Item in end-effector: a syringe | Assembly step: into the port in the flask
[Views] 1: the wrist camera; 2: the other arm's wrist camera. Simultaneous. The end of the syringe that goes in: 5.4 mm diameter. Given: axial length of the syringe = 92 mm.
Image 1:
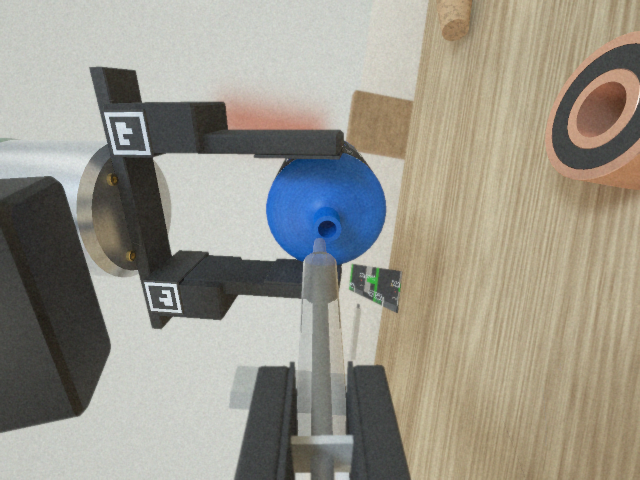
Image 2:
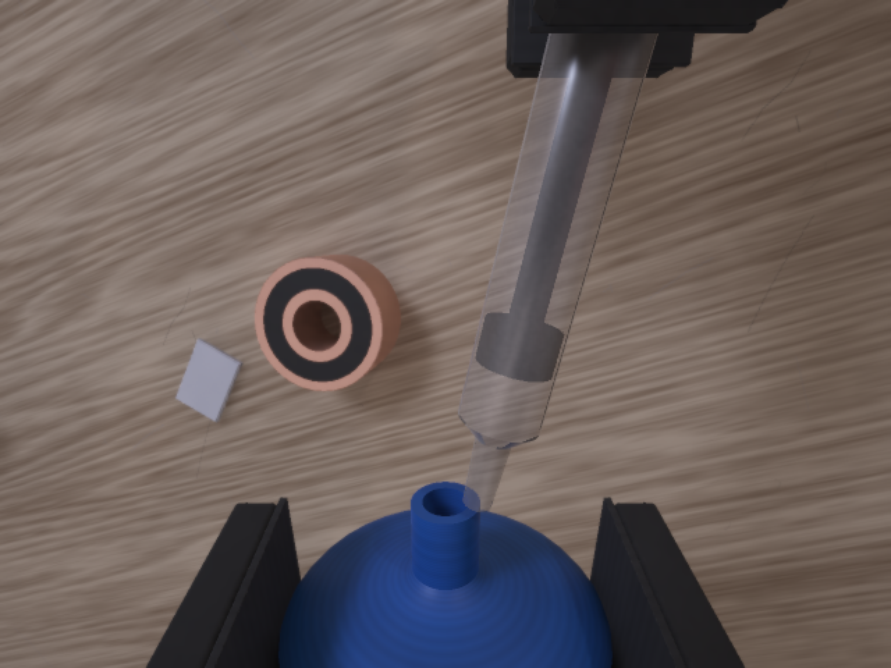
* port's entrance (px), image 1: (327, 229)
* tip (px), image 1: (319, 242)
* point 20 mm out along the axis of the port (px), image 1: (328, 251)
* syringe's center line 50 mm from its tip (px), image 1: (320, 350)
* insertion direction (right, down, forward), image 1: [0.00, -0.39, 0.92]
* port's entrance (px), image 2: (445, 501)
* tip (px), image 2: (476, 503)
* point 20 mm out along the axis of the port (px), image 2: (445, 381)
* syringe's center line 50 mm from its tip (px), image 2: (570, 153)
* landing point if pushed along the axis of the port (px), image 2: (476, 513)
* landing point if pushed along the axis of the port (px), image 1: (319, 240)
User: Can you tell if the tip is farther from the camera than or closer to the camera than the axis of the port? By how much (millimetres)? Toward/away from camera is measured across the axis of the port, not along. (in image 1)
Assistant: farther, 5 mm
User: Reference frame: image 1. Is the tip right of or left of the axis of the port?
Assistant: left
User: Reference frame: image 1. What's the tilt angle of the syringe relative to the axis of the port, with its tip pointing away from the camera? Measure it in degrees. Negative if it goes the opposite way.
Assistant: -12
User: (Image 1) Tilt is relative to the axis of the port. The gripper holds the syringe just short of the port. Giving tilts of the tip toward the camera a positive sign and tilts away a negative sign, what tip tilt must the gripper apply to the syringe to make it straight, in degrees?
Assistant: -12°
